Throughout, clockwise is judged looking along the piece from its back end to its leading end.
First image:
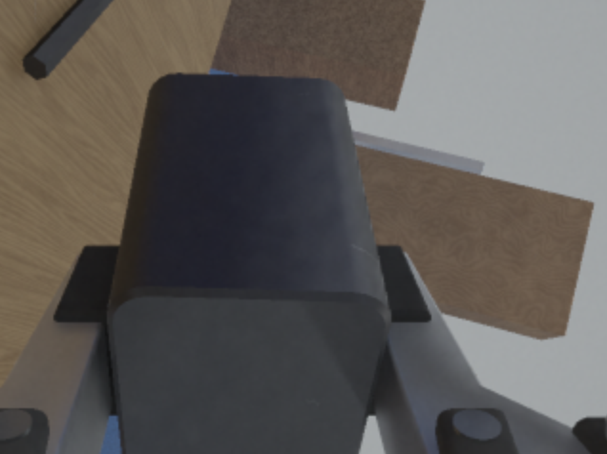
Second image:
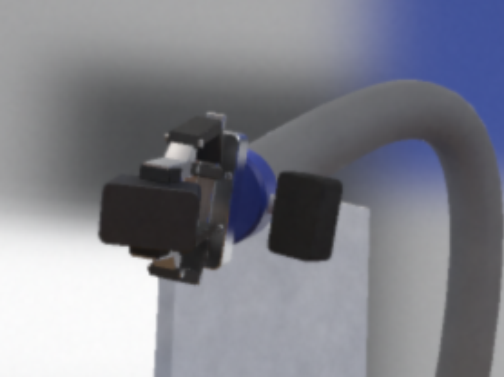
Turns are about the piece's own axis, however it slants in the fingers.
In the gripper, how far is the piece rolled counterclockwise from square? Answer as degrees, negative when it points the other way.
-2
